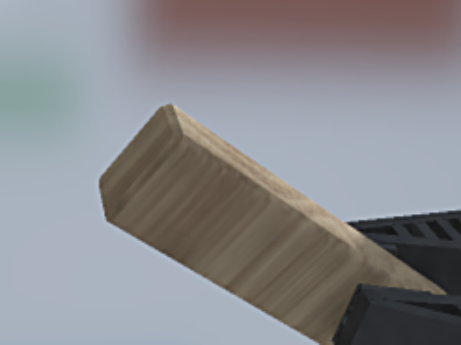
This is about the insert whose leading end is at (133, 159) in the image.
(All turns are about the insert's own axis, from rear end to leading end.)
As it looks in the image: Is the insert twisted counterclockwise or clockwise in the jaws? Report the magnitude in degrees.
Clockwise, 4.8°
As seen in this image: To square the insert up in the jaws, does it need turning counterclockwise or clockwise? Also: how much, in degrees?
Counterclockwise, 4.8°
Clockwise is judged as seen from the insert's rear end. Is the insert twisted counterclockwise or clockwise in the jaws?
Counterclockwise
